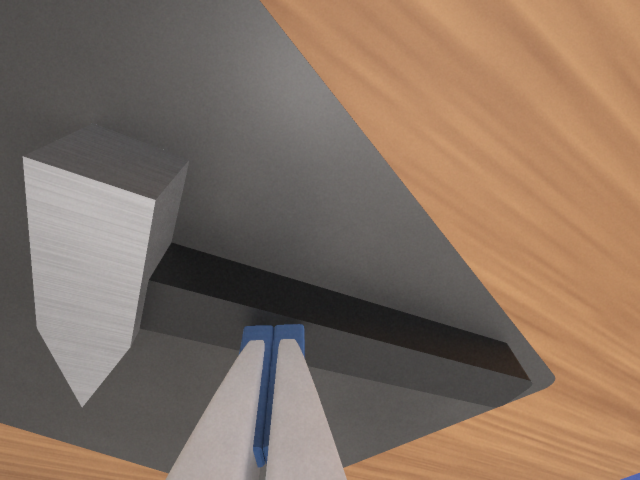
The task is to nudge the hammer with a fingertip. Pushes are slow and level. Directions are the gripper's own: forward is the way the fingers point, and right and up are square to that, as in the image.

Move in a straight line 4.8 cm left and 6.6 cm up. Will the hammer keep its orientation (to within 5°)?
No.

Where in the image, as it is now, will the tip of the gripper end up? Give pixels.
(11, 133)

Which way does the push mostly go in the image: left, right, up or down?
left
